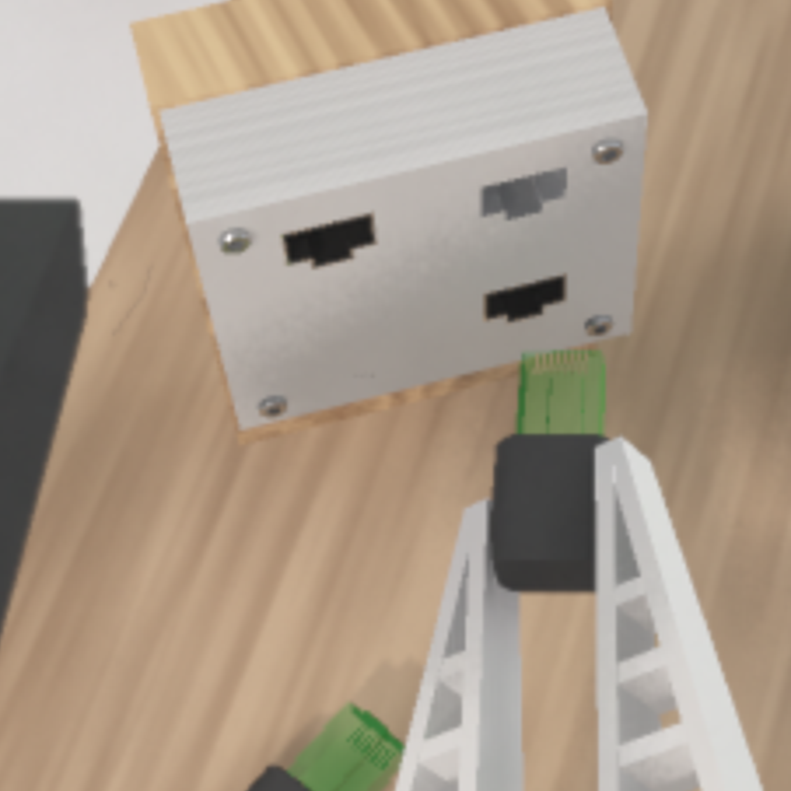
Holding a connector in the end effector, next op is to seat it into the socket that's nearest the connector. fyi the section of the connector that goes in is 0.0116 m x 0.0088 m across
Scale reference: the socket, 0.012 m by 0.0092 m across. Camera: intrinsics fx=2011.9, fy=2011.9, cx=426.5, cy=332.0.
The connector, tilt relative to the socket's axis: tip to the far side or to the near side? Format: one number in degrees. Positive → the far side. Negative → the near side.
5
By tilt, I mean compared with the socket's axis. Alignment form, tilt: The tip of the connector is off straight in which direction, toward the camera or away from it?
The tip is off straight by 5° away from the camera.
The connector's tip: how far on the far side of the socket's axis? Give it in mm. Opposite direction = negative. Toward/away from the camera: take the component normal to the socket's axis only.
2.8
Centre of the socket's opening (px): (524, 297)
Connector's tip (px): (564, 362)
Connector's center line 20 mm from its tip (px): (556, 484)
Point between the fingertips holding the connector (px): (555, 485)
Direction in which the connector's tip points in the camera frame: [0.09, -0.84, 0.53]
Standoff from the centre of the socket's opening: 10.8 mm
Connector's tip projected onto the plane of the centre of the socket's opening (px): (543, 301)
